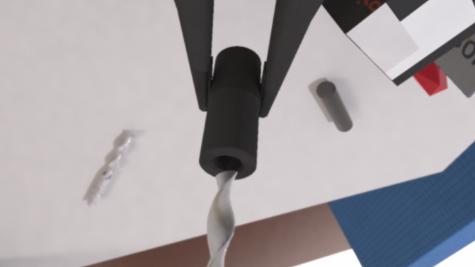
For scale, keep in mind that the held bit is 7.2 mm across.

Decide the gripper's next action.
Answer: It's lined up and straight, so guide it straight in.
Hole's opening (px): (227, 165)
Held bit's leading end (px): (226, 174)
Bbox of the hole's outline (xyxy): [213, 157, 241, 173]
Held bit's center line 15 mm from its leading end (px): (220, 226)
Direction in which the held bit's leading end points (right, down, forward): [0.13, -0.73, 0.68]
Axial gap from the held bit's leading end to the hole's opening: 3.1 mm
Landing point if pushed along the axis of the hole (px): (227, 165)
